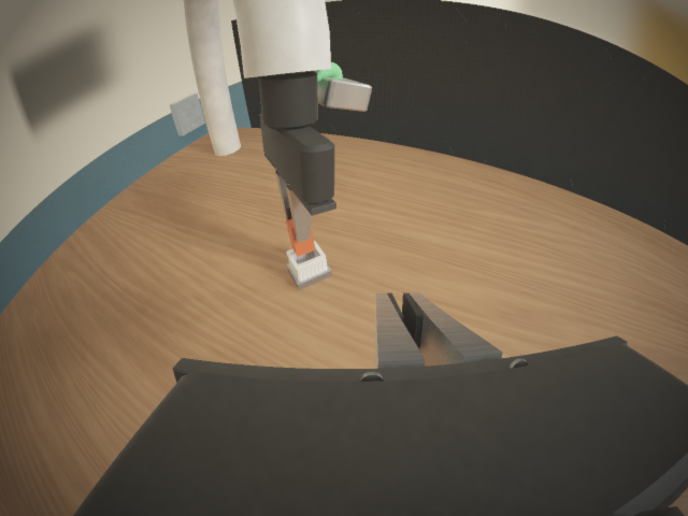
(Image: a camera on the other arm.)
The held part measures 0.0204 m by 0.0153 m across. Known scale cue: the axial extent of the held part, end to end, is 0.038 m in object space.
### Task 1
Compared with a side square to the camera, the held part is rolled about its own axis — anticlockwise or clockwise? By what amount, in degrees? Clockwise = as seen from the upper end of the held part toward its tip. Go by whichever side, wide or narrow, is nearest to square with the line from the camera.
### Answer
Anticlockwise, 15°
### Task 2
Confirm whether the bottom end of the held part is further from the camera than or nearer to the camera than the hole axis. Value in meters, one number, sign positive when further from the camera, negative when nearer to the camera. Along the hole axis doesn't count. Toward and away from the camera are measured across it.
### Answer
-0.0016
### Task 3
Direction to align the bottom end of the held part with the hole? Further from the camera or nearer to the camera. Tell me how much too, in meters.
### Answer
Further, 0.0016 m
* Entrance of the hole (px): [305, 253]
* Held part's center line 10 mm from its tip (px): [302, 242]
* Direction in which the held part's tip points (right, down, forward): [0.05, 0.69, 0.72]
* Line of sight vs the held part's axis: 47°
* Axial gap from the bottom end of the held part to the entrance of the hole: 0.0081 m
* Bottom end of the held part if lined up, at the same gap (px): [304, 248]
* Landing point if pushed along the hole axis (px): [305, 255]
